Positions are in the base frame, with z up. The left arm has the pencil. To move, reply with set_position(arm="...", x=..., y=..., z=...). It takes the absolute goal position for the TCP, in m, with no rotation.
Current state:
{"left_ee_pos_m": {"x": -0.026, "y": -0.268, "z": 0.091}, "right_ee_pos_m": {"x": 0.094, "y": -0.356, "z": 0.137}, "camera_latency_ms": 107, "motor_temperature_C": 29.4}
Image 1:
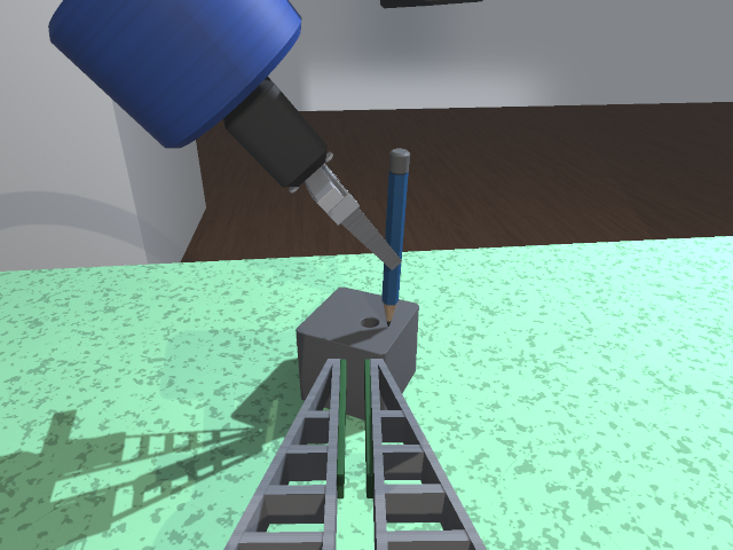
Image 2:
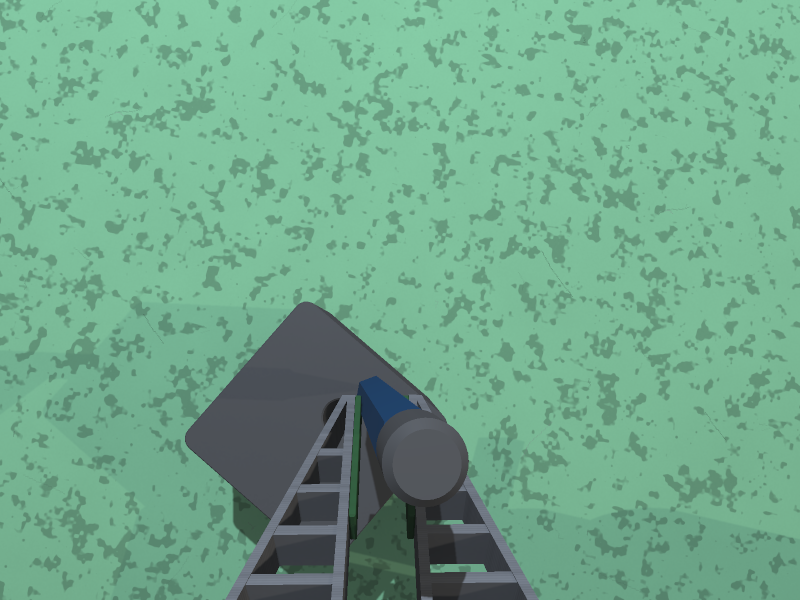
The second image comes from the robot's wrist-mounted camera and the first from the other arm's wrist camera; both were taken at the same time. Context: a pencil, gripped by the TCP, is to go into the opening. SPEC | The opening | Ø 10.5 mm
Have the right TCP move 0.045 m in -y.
set_position(arm="right", x=0.094, y=-0.401, z=0.137)
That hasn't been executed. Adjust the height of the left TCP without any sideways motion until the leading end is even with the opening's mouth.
set_position(arm="left", x=-0.026, y=-0.268, z=0.090)
